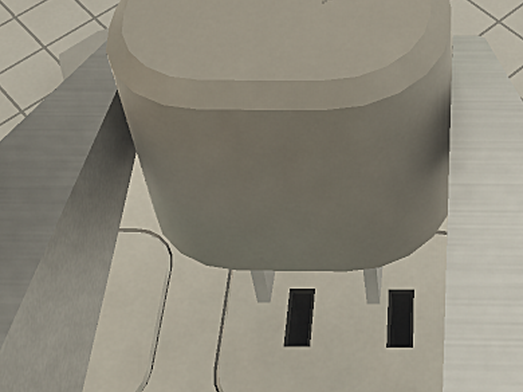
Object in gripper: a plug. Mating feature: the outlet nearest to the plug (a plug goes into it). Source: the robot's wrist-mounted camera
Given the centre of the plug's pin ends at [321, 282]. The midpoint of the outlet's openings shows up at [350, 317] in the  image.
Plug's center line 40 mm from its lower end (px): [282, 30]
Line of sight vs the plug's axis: 35.7°
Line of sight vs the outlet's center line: 29.3°
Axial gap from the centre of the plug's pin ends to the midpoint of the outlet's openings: 11.2 mm
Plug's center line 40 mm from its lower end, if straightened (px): [287, 53]
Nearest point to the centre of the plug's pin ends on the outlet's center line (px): [344, 269]
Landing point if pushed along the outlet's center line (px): [328, 329]

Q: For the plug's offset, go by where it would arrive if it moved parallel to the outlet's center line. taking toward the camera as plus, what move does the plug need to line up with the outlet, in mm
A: -1.2 mm

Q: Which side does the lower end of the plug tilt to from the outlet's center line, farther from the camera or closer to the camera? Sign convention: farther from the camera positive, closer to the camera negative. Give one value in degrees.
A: -4.4

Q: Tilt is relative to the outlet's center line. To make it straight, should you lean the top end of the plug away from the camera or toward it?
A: toward
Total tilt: 4.4°
